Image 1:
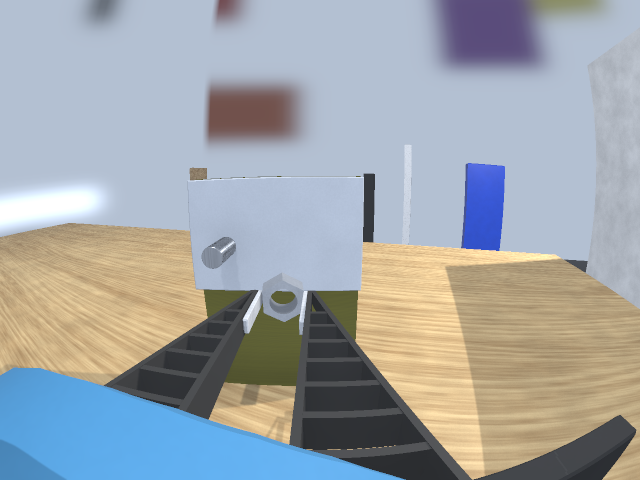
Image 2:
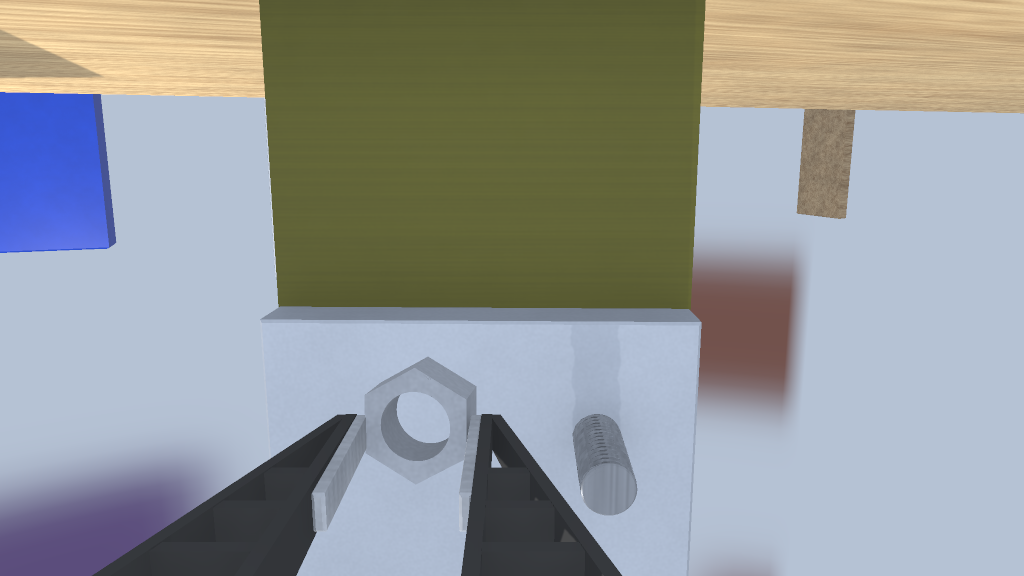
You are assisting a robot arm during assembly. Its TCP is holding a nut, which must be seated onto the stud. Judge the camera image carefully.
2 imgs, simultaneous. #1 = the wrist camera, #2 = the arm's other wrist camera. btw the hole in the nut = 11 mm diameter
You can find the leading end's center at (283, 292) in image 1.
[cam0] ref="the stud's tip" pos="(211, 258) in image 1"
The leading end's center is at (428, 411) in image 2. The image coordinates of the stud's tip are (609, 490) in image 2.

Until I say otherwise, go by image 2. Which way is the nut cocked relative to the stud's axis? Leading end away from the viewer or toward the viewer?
away
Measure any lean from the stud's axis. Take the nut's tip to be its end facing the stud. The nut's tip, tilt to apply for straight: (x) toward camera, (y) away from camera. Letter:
x
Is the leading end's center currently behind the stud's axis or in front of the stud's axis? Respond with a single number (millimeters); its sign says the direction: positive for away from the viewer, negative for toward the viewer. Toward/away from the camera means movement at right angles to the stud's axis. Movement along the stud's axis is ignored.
-13
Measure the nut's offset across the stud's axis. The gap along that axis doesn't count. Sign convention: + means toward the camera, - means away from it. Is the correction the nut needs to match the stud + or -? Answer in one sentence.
The correction is -.
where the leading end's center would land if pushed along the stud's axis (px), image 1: (283, 291)
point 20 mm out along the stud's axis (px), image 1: (193, 272)
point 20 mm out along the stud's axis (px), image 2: (624, 555)
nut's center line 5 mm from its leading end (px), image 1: (283, 298)
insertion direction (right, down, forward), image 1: [-0.03, -0.19, 0.98]
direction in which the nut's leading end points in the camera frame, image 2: [0.13, -0.11, 0.98]
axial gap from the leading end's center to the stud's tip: 1 mm
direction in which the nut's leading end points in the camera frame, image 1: [-0.13, -0.27, 0.95]
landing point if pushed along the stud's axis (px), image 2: (429, 408)
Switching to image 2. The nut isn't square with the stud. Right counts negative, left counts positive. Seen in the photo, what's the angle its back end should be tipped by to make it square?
-6°
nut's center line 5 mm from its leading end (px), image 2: (421, 420)
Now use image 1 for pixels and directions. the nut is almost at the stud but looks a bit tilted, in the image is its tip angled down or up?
its tip is angled up.
